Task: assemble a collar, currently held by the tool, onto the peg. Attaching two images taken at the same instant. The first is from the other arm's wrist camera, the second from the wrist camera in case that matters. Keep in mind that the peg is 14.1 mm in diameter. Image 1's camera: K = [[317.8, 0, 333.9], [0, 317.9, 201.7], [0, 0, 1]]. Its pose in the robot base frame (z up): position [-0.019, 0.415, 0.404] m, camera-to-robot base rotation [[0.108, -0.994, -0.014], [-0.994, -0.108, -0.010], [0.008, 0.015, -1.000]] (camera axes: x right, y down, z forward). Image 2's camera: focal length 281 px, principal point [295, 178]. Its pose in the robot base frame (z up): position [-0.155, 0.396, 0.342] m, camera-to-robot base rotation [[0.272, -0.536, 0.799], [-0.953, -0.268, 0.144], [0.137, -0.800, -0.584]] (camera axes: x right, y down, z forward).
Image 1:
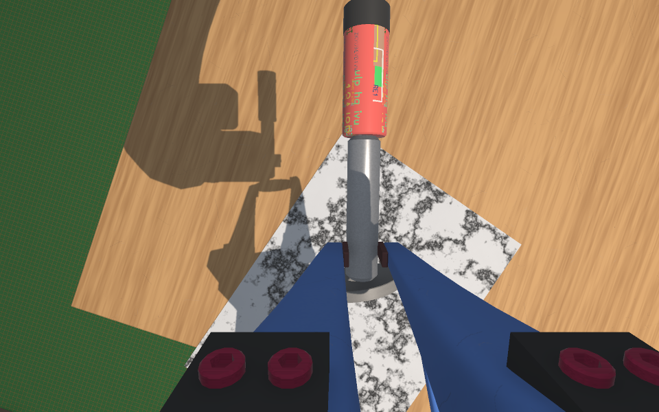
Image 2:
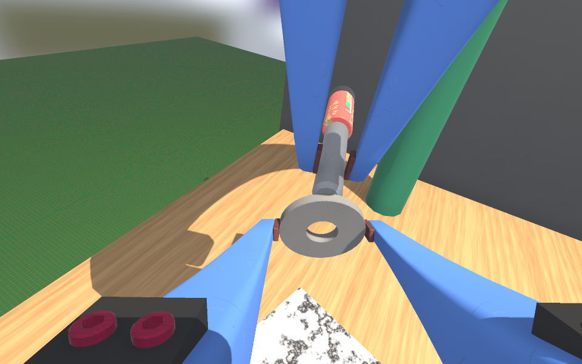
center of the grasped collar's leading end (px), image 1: [360, 275]
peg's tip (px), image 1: [361, 278]
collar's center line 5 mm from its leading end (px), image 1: [361, 285]
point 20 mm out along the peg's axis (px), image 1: [360, 321]
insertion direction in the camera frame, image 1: [0.01, -1.00, -0.08]
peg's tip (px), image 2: [326, 196]
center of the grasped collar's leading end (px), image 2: [321, 223]
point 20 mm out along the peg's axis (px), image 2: [321, 229]
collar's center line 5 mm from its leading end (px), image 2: [322, 232]
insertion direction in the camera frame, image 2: [0.19, -0.61, 0.77]
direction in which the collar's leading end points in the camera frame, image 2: [0.01, -0.63, 0.77]
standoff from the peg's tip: 3.7 mm
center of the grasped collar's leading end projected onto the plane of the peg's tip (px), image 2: [322, 218]
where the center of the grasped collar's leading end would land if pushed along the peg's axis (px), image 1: [360, 268]

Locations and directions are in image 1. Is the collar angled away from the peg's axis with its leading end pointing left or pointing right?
left

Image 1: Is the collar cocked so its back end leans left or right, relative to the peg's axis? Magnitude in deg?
right, 10 deg

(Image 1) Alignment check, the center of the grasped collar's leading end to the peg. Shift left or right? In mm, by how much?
right, 0.7 mm

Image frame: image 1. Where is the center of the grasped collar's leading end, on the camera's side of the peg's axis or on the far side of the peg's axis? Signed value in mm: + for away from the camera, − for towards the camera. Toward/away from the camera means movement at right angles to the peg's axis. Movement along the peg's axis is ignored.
14.8

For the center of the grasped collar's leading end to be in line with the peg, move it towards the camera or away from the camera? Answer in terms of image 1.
towards
